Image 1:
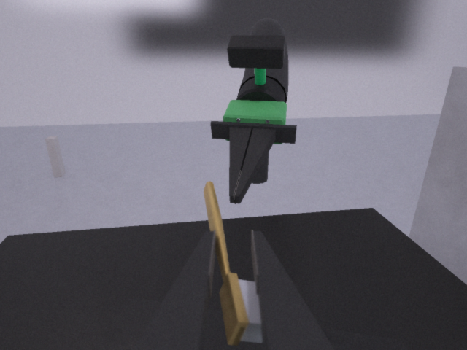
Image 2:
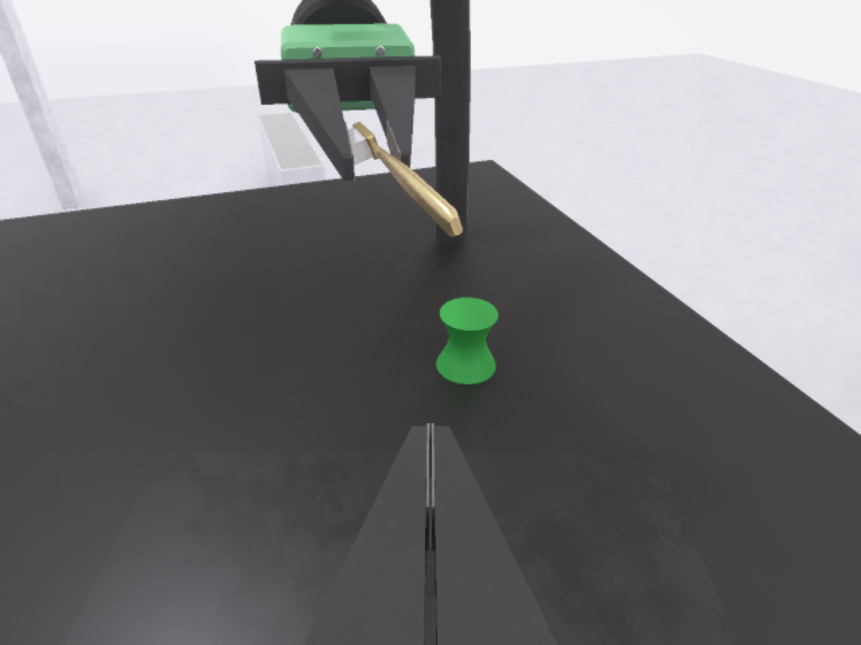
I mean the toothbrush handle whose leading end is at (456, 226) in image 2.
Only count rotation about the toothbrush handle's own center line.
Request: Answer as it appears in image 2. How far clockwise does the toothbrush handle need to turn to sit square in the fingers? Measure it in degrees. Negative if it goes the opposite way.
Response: 20

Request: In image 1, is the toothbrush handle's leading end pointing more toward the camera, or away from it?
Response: away

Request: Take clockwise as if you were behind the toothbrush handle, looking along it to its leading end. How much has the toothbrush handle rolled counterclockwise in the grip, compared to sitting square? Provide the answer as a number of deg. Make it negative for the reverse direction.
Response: -20

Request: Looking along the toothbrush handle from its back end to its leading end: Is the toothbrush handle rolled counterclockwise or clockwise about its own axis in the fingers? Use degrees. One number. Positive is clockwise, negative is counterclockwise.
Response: 20
